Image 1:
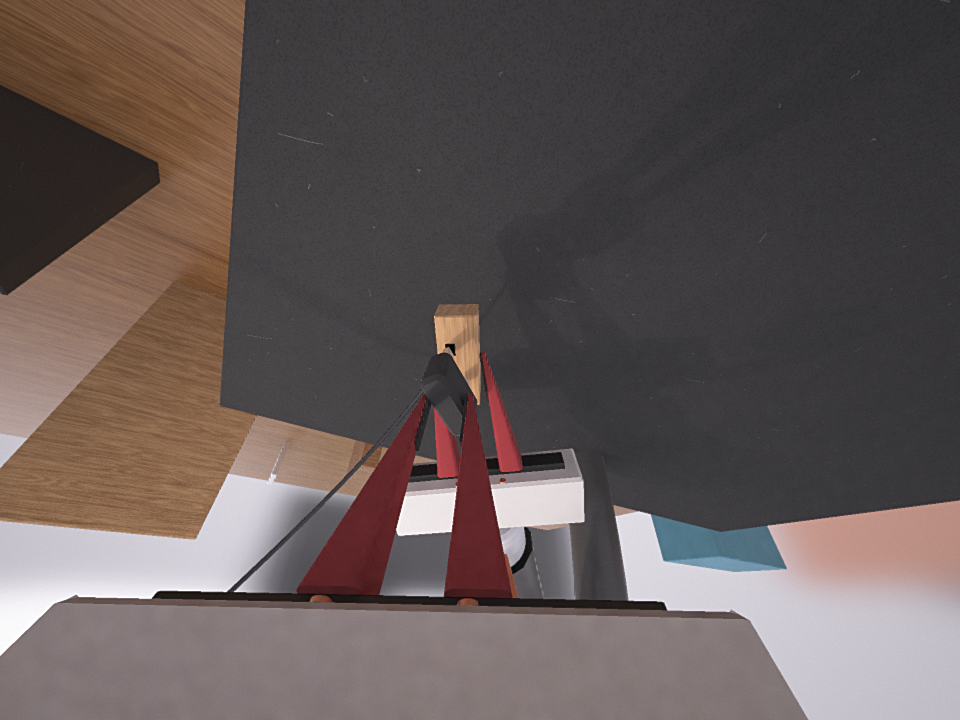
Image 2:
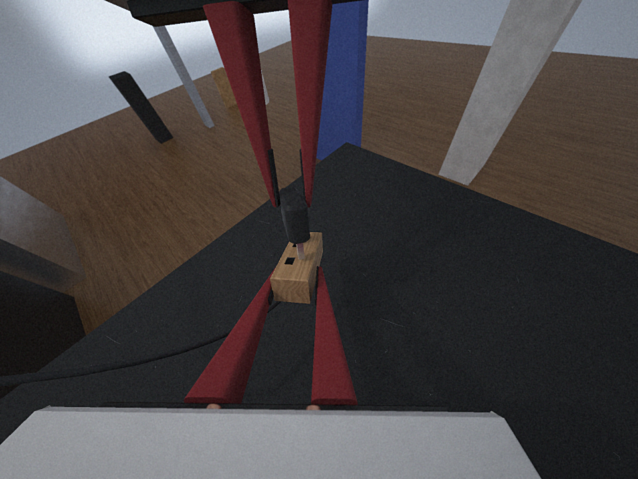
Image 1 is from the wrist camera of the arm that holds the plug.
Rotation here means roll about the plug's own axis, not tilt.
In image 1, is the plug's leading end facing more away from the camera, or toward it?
Away
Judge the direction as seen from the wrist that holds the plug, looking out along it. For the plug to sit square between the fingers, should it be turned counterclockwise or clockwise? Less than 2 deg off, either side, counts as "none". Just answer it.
Clockwise
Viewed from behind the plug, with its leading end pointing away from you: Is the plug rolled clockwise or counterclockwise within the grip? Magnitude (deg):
Counterclockwise, 24 deg
